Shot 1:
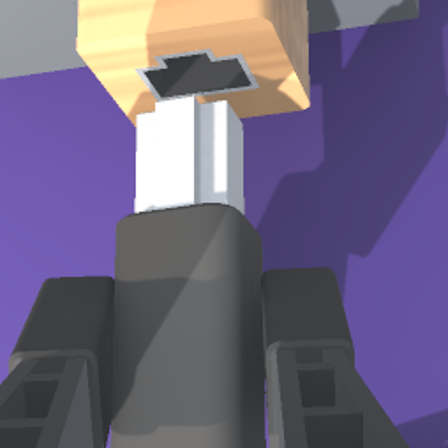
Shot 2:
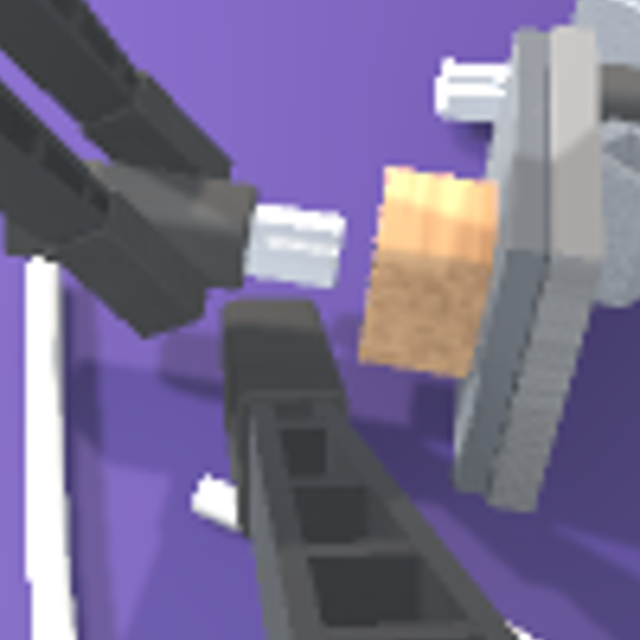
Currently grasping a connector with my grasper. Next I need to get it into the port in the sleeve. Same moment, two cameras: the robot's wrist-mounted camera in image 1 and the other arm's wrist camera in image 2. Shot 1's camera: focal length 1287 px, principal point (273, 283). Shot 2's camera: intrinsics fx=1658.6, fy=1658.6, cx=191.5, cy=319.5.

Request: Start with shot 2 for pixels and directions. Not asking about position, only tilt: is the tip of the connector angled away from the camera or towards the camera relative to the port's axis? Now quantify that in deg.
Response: 0 degrees
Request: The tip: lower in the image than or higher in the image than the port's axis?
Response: higher
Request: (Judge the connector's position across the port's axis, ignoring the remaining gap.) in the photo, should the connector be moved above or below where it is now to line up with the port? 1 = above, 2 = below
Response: 2
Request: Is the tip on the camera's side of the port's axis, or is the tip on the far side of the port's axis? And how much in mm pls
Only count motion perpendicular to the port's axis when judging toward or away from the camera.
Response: 0 mm
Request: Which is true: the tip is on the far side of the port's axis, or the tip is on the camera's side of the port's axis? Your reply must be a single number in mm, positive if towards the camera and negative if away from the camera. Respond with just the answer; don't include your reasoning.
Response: 0
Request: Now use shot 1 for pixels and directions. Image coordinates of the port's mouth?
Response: (198, 78)
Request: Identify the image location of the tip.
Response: (190, 117)
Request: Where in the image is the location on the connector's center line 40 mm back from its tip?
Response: (189, 431)
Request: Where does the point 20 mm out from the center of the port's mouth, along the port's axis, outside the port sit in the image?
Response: (197, 224)
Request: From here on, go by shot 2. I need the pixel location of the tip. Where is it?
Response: (340, 252)
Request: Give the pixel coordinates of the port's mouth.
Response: (373, 263)
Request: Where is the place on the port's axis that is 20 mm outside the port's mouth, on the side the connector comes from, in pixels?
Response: (253, 244)
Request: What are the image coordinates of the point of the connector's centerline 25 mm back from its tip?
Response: (190, 229)
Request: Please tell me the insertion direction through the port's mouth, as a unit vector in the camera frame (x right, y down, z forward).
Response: [0.98, 0.16, -0.09]
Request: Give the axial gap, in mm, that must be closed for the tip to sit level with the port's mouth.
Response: 6 mm
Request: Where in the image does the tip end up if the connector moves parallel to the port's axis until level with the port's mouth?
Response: (374, 258)
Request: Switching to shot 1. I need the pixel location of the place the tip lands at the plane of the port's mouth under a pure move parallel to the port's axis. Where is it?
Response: (190, 77)
